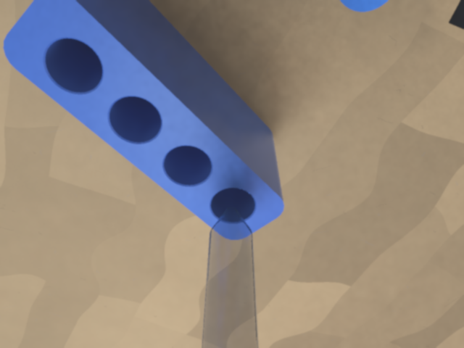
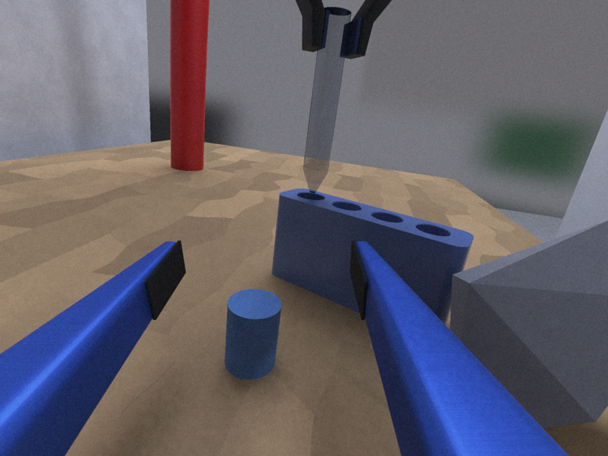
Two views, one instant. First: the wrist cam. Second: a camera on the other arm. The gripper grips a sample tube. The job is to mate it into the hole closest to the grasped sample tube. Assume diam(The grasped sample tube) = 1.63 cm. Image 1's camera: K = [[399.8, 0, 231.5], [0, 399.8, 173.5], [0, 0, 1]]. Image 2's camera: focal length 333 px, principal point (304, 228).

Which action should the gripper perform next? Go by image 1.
It's lined up and straight, so slide it straight in.
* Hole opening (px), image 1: (232, 206)
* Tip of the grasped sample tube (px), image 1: (231, 210)
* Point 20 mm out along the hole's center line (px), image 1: (232, 240)
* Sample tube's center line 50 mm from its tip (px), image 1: (230, 317)
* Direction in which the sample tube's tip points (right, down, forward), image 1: [0.00, -0.58, 0.82]
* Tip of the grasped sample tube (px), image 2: (312, 192)
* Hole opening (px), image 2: (311, 195)
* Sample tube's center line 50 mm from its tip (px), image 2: (323, 112)
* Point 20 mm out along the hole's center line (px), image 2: (315, 165)
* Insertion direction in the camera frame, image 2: [-0.12, 0.93, 0.34]
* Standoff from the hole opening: 2.6 mm
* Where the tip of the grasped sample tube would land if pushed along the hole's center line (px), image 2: (312, 195)
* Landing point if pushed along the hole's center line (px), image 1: (231, 206)
